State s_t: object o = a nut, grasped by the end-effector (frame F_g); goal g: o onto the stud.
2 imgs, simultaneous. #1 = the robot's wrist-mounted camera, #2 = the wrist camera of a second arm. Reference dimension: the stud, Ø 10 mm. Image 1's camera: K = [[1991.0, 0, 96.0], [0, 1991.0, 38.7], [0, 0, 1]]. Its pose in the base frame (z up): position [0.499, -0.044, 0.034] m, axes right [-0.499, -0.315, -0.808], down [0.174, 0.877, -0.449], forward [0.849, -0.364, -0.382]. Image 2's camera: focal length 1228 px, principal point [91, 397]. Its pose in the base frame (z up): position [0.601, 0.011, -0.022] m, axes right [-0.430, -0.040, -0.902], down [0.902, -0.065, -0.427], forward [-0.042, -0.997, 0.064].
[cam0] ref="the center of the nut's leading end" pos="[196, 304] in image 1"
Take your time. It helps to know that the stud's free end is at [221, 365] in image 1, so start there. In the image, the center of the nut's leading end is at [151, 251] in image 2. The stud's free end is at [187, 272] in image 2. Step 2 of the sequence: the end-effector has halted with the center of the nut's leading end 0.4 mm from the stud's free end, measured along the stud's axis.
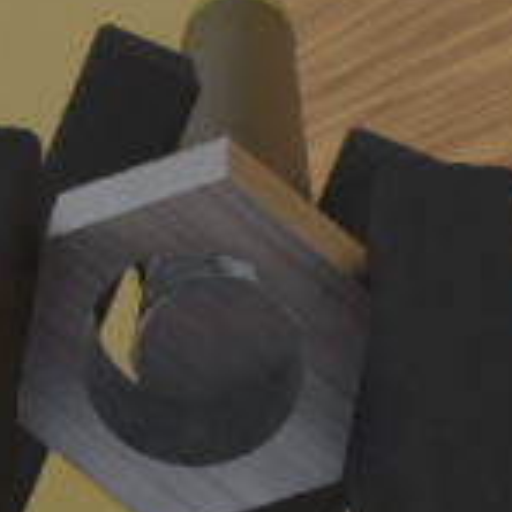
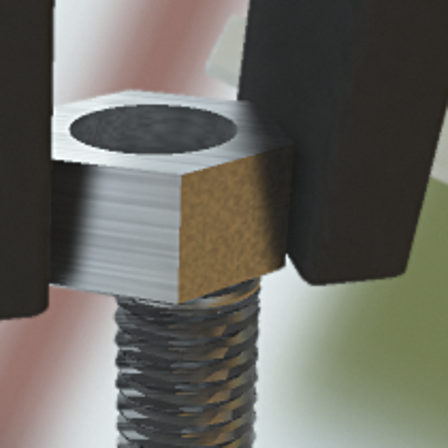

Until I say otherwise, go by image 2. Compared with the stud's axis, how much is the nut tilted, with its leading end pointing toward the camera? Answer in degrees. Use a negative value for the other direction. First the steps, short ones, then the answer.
Leading end at [151, 251]
10 mm back along its center line: [153, 105]
If it were straight, that would be at [151, 103]
The difference has a component of 1.1 px toward the camera
At about 3.93 px/mm, that's 1.1 / 3.93 = 0.3 mm
Its back end leans asin(0.3 / 10) = 2° that way, so its leading end points away from the camera
Final answer: -2
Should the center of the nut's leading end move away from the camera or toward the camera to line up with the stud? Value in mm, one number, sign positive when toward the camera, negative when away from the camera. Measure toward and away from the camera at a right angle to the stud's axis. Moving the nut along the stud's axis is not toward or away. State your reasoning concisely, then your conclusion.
Image 2: leading end at [151, 251], stud at [187, 272]
Image 1: leading end at [196, 304], stud at [221, 365]
Let g be the gap along the axis, d the offset away from image 2's camera, and s the offset to the right in image 2
s ≈ -2.4 mm
In image 2 it looks 1.4 mm out along the axis: 0.93 g + 0.37 d + 0.01 s = 1.4
In image 1 it looks -3.1 mm out along the axis: 0.31 g - 0.9 d + 0.29 s = -3.1
Solving: g = 0.4 mm, d = 2.8 mm
Final answer: 2.8
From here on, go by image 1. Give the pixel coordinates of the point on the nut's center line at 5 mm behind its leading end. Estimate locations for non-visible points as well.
[194, 336]
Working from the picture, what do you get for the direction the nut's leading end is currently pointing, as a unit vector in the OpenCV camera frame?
[0.07, -0.19, 0.98]
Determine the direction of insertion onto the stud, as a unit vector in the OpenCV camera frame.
[0.08, -0.15, 0.99]
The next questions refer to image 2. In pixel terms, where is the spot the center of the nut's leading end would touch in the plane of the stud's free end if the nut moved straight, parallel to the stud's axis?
[151, 257]
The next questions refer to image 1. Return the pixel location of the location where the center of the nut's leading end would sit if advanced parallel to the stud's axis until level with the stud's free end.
[197, 302]
